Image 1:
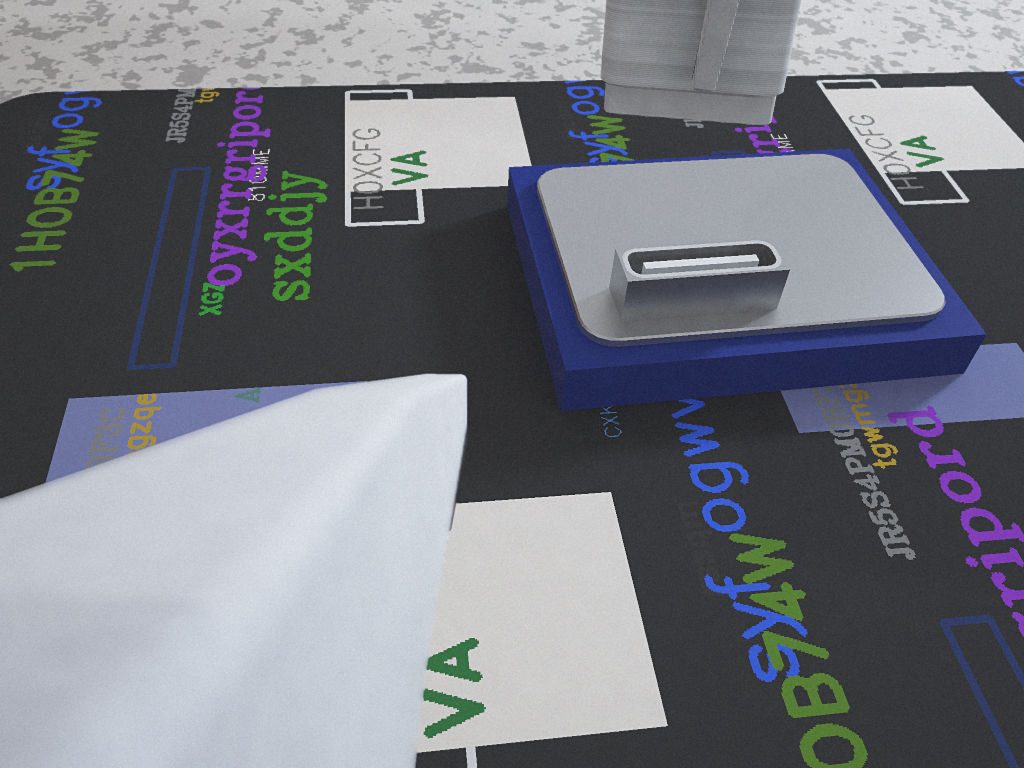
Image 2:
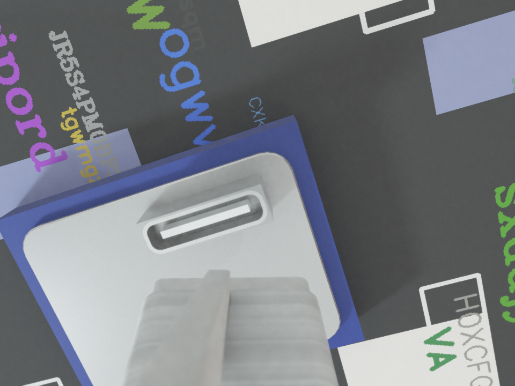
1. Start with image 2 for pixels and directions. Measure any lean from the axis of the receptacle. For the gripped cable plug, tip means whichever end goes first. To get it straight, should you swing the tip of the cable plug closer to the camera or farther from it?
farther
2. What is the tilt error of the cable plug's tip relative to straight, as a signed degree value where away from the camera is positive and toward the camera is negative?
-9°
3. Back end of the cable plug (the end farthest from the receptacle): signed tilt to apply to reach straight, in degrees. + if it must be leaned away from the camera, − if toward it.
-9°
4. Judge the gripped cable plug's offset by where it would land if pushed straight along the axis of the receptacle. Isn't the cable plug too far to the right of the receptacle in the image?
Yes
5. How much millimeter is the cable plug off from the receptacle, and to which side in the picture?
10.6 mm to the right
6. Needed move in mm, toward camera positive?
0.8 mm
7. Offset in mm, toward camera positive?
-0.8 mm
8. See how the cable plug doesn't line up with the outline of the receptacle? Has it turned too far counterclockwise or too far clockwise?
clockwise
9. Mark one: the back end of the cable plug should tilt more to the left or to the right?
left
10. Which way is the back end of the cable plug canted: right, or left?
It's canted right.
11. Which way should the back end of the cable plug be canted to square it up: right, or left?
It should be canted left.
